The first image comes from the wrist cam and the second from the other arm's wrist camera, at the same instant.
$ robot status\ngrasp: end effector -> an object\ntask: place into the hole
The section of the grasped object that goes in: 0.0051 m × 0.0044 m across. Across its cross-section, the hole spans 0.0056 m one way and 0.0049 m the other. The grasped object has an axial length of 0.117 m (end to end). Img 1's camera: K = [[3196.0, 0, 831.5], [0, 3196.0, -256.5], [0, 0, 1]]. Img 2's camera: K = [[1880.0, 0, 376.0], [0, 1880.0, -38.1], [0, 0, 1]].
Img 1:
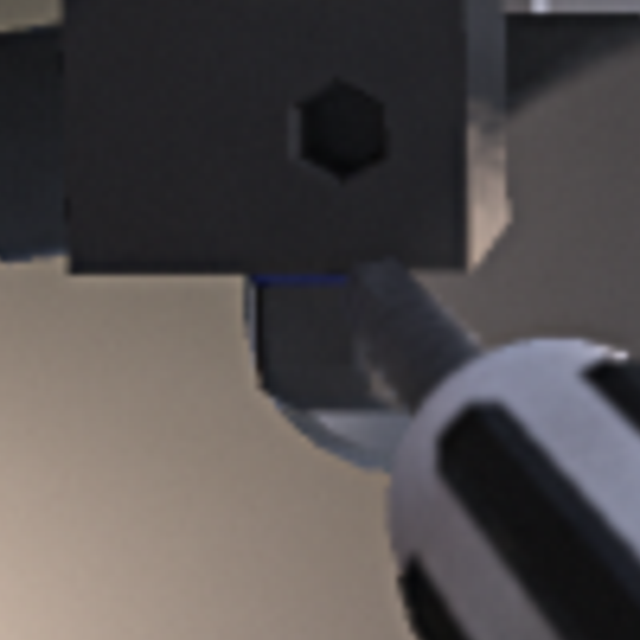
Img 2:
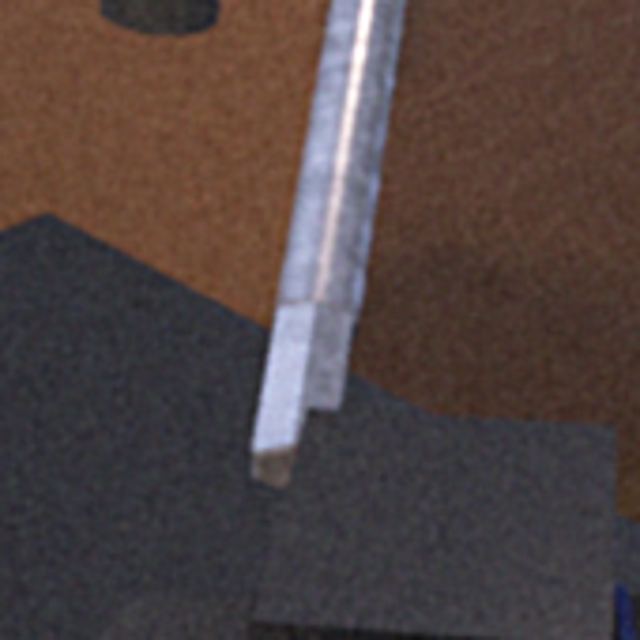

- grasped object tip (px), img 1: (378,299)
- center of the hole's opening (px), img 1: (338,132)
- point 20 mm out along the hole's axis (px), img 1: (266,191)
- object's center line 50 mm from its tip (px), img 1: (565,521)
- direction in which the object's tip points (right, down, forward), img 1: [-0.30, -0.02, 0.95]
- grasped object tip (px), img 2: (290,472)
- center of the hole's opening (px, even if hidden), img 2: (460,526)
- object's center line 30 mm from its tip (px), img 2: (355,80)
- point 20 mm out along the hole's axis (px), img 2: (487,317)
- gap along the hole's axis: 1 mm
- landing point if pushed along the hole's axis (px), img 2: (288,482)
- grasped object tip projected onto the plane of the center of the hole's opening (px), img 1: (381,295)
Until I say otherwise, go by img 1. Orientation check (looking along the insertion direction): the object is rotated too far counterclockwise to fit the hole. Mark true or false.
False
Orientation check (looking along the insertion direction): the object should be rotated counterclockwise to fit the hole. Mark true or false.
True
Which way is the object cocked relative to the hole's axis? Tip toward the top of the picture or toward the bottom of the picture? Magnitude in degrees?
0°
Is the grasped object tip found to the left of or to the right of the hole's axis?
right
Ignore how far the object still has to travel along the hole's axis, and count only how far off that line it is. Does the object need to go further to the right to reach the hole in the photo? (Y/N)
N
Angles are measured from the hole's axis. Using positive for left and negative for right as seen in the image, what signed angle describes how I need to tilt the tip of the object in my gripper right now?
-19°
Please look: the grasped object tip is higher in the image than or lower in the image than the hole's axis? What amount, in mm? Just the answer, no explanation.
lower, 10 mm
